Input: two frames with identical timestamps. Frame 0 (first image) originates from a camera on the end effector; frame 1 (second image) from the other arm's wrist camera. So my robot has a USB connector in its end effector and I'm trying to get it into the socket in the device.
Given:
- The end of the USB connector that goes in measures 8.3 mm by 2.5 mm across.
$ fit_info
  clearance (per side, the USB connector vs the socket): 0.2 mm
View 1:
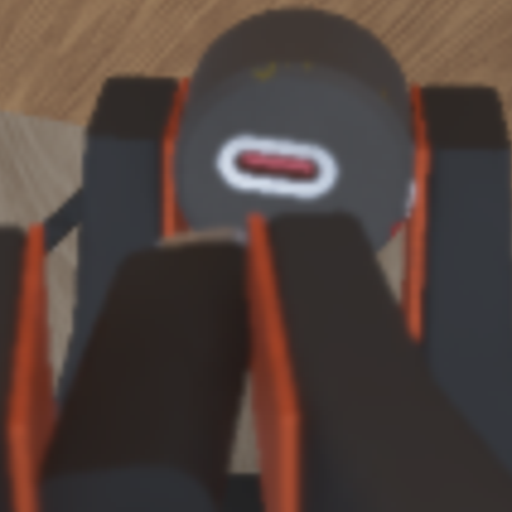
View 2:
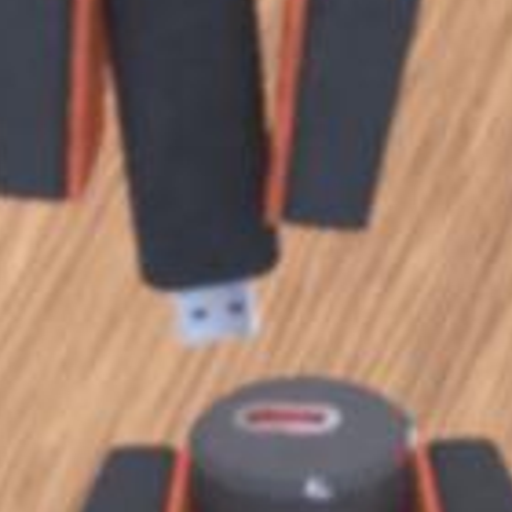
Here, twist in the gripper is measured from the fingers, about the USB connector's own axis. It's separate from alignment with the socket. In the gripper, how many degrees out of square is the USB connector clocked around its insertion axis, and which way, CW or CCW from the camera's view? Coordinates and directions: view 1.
13° CCW

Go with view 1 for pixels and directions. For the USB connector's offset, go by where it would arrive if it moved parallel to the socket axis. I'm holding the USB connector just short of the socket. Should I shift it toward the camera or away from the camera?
I should shift it toward the camera.

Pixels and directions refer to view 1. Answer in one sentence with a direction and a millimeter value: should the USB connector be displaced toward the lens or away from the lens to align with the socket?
It should be displaced 3 mm toward the lens.

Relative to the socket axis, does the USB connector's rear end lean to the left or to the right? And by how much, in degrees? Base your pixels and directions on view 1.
Left, 3°

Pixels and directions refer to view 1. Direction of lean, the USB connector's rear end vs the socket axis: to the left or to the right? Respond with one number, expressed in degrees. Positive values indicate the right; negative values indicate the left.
-3

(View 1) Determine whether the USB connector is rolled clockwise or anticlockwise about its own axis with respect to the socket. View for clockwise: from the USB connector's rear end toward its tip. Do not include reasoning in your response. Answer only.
Anticlockwise

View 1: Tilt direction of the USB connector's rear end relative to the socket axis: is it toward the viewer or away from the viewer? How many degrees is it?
0°

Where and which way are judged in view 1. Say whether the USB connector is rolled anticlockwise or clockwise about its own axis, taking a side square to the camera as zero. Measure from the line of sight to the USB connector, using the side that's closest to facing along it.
Anticlockwise
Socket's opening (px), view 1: (277, 166)
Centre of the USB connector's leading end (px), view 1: (201, 242)
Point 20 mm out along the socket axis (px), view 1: (266, 270)
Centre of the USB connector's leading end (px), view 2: (218, 336)
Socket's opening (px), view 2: (286, 417)
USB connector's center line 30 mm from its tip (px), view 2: (183, 36)
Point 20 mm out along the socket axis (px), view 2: (280, 241)
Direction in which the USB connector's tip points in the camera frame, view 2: [0.08, 0.91, 0.40]
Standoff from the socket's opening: 11 mm
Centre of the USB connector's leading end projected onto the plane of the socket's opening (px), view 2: (224, 432)
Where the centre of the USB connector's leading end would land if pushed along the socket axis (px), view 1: (211, 188)

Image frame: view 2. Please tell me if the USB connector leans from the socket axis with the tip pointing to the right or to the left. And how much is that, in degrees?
Right, 3°

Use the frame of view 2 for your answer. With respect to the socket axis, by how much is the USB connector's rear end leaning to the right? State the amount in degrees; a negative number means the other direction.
-3
